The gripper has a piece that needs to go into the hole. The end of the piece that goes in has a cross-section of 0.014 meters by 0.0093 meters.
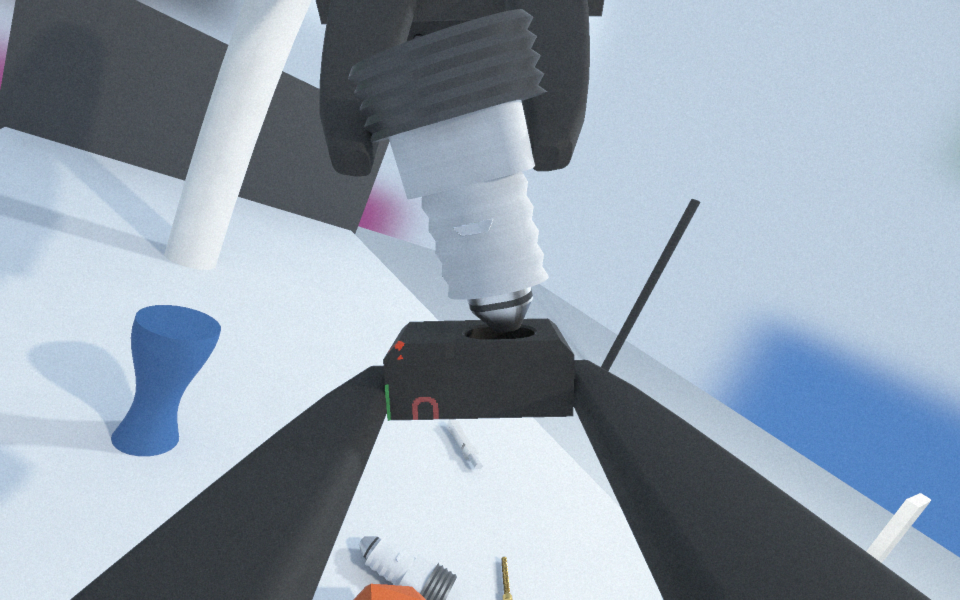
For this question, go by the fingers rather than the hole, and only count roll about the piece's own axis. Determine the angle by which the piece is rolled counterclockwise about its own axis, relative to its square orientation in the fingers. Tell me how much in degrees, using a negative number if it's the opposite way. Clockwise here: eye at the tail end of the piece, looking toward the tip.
-12
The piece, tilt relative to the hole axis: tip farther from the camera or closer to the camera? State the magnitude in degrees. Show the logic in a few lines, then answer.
If it were straight, the piece would be seen about 74° from end-on
It's seen about 67° from end-on
Its tail end leans 74 - 67 = 7° closer to the camera, so its tip points farther from the camera
Answer: 7 degrees farther
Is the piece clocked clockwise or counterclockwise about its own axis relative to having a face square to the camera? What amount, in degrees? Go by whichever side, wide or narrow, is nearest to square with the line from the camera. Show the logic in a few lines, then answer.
Across its tip, its midline runs from (495, 330) to (520, 326)
Square to the camera, that would run from (495, 331) to (520, 324)
So it's rolled about 14° clockwise
Answer: 14 degrees clockwise
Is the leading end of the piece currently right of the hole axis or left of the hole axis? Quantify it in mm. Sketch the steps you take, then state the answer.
Tip at (507, 328), hole at (499, 331)
Gap along the axis ≈ 1.0 mm
Pushed straight in, it lands at (507, 332)
Its miss has a component of 8.4 px right
Scale that way ≈ 4.5 px/mm
Offset = 8.4 / 4.5 = 1.9 mm
Answer: 1.9 mm right
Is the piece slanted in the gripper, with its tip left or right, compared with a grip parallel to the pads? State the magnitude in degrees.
13 degrees right
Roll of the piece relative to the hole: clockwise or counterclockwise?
clockwise
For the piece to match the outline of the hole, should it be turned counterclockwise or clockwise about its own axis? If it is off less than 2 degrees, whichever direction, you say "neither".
counterclockwise
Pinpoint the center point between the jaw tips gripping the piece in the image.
(450, 161)
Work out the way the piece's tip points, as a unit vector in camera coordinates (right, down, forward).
[0.25, 0.91, 0.32]
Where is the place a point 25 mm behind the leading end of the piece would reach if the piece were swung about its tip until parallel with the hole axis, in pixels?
(506, 213)
